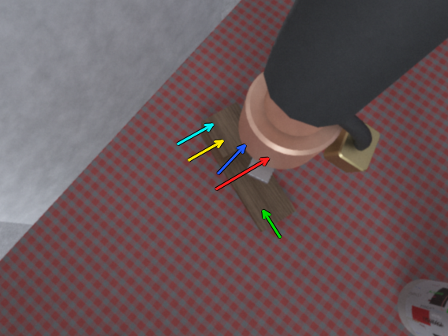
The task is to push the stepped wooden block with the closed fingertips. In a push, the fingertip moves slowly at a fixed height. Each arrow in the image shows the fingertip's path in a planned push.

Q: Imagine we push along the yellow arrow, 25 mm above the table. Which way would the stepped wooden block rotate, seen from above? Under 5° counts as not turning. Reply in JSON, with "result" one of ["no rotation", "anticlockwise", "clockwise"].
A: {"result": "clockwise"}
